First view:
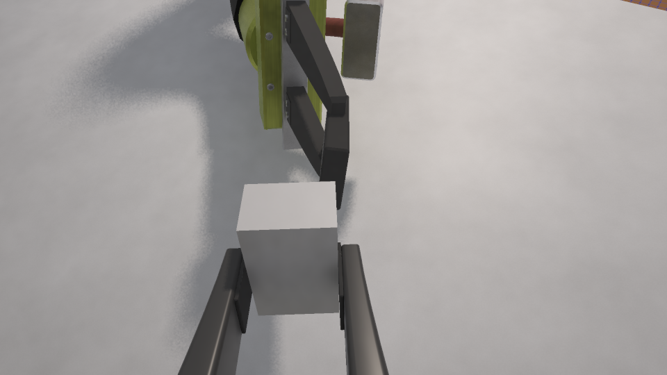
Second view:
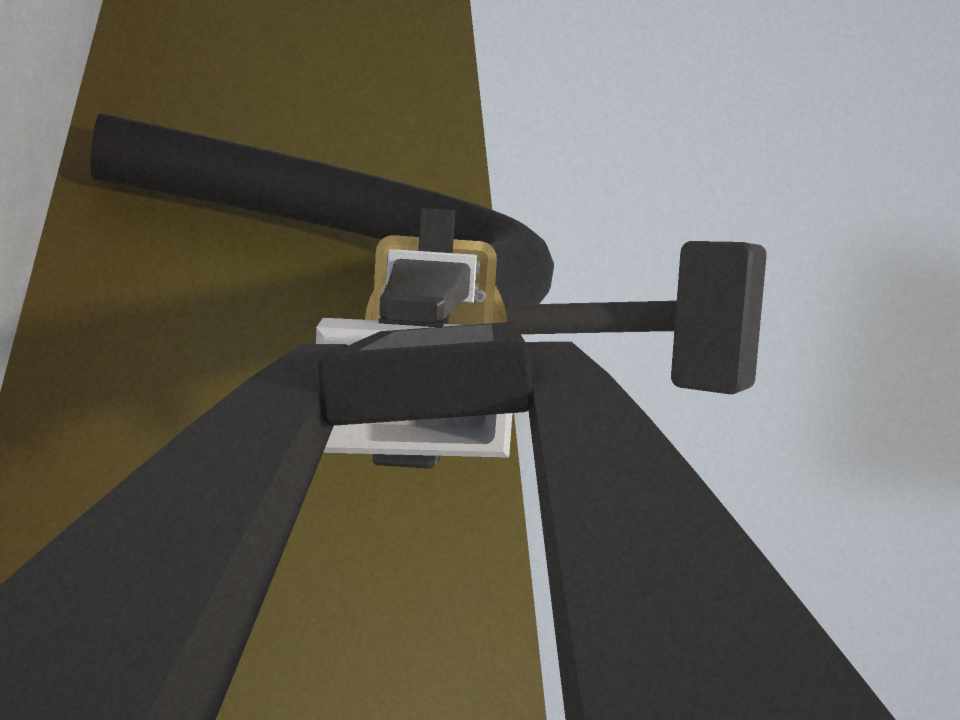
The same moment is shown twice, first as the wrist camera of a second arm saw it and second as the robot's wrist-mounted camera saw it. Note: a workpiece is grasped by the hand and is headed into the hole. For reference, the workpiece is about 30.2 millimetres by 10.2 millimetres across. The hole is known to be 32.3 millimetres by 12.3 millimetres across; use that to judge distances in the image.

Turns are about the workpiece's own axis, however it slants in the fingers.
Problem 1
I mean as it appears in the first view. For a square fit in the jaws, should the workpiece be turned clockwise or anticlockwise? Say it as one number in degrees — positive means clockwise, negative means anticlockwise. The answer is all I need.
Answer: -3
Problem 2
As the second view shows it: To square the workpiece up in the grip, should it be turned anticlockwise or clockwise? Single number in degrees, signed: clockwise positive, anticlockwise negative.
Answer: +3
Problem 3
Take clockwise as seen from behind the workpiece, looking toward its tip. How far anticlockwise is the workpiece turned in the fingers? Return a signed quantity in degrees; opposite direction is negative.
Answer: +3
